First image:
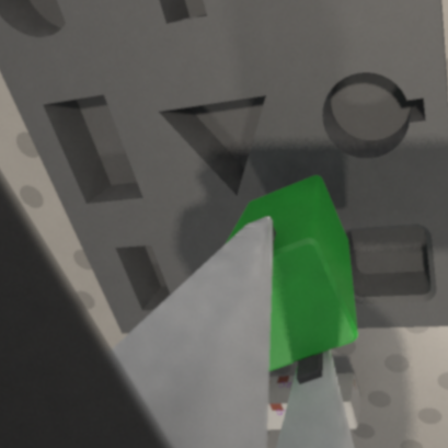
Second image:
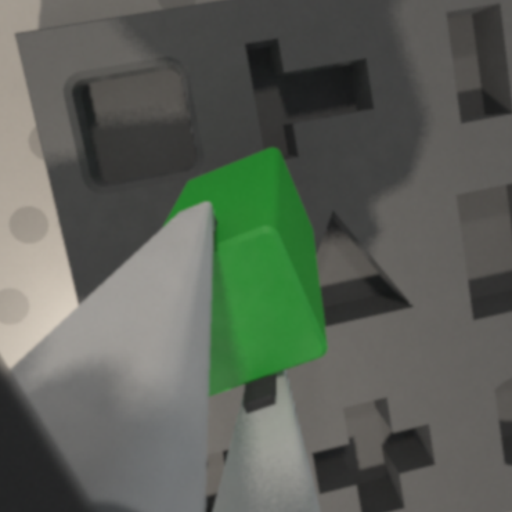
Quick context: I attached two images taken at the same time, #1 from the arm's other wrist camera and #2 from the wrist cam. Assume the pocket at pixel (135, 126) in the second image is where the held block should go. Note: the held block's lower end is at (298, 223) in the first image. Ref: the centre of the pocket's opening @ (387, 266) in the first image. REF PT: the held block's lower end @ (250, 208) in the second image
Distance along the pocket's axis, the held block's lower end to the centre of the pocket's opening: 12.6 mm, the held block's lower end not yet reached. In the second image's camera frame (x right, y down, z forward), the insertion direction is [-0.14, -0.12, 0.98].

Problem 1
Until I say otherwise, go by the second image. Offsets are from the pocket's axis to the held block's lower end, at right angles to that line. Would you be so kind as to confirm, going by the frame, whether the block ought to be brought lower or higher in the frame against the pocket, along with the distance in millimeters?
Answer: Higher, 23.0 mm
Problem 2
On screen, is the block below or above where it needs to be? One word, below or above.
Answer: below
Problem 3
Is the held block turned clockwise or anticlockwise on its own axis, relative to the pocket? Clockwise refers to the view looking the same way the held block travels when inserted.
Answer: anticlockwise
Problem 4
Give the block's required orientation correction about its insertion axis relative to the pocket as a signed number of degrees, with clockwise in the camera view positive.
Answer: 13°
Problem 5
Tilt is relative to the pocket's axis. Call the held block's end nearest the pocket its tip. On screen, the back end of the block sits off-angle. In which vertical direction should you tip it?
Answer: Up
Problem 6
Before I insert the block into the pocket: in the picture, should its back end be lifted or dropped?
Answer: Lifted
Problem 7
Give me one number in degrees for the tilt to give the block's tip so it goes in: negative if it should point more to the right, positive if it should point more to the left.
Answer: +9°
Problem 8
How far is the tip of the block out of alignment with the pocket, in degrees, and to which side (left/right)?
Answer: 9 degrees, right
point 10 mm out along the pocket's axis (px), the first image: (385, 281)
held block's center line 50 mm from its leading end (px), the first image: (286, 284)
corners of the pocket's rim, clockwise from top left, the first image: (340, 234), (425, 227), (432, 297), (353, 300)
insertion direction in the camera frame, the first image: [0.18, -0.47, 0.86]
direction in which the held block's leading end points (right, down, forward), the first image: [0.02, -0.31, 0.95]
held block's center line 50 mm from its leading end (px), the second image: (237, 285)
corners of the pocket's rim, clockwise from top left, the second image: (67, 80), (178, 61), (200, 169), (92, 190)
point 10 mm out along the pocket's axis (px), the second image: (132, 126)
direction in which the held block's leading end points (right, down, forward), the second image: [0.02, -0.31, 0.95]
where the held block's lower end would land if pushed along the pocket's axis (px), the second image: (245, 203)
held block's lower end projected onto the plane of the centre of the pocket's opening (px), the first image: (305, 207)
